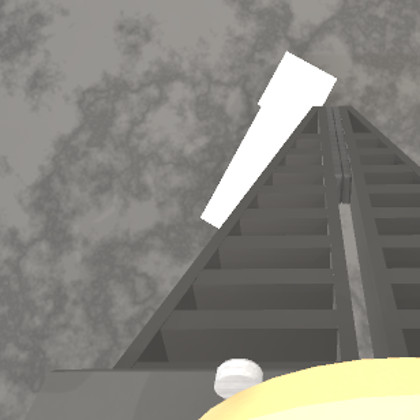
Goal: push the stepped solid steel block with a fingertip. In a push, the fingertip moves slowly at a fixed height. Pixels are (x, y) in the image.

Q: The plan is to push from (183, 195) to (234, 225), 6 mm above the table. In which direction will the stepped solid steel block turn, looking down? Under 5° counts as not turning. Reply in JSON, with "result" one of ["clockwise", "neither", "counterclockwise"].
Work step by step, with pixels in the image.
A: In the image, it goes mostly right.
The center of mass is at (283, 114).
The push's line passes below the center of mass.
Pushing right, below the center of mass, turns it counterclockwise.
Answer: {"result": "counterclockwise"}
